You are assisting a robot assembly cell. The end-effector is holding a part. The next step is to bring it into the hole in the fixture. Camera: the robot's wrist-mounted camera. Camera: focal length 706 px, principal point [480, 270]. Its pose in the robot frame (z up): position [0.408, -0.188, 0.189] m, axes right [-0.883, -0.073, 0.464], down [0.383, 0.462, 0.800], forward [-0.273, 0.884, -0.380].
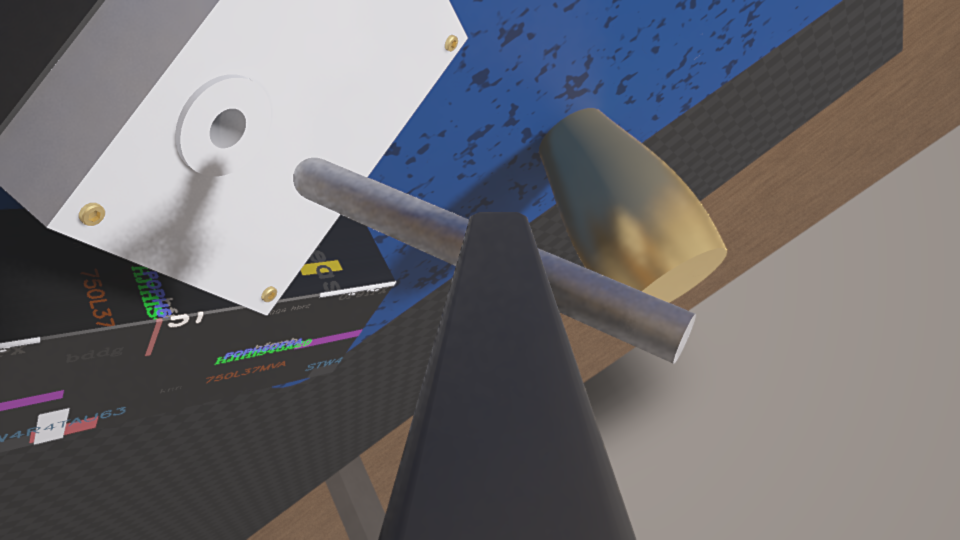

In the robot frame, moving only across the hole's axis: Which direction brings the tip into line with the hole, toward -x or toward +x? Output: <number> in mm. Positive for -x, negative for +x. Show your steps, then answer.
Move toward the bottom of the picture ≈ 0.6 mm, along [0.82, 0.40, 0.42]
Move away from the viewer ≈ -0.7 mm, along [-0.43, 0.90, -0.02]
x: 0.6 × 0.82 + -0.7 × -0.43 = 0.8 mm
So: -0.8
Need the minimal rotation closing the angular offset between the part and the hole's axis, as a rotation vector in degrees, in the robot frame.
[-4, 7, 0]
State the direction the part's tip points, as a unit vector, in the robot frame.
[0.50, 0.22, -0.84]
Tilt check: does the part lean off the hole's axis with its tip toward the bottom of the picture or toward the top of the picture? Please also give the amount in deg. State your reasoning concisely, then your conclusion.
Tip at [299, 172]
50 mm back along its center line: [525, 270]
If it were straight, that would be at [504, 309]
The difference has a component of 44.3 px toward the top of the picture
At about 6.05 px/mm, that's 44.3 / 6.05 = 7.3 mm
Its rear end leans asin(7.3 / 50) = 8° that way, so its tip points toward the bottom of the picture
So: down, 8 degrees
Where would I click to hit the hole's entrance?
[228, 128]
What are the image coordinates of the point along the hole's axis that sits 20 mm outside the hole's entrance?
[295, 173]
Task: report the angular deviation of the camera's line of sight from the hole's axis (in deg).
45 degrees
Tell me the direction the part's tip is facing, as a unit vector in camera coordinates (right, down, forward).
[-0.85, -0.38, 0.38]
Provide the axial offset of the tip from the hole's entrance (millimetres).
20.2 mm
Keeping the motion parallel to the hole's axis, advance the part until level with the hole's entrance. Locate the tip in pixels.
[232, 127]
